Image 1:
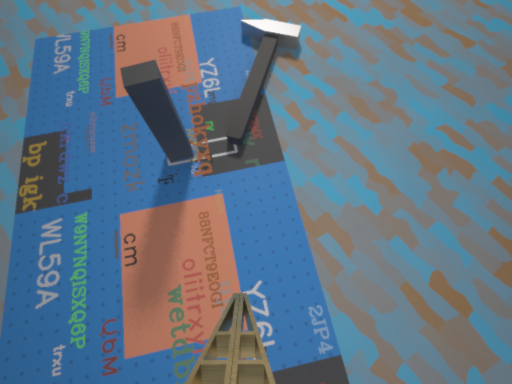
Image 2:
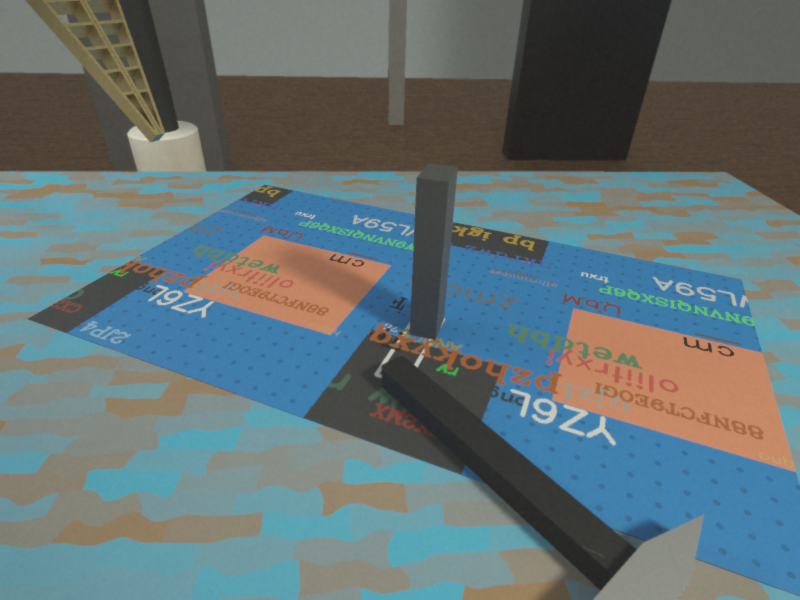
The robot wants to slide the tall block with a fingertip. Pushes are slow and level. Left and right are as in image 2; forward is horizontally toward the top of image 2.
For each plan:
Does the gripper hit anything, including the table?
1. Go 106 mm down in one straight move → No.
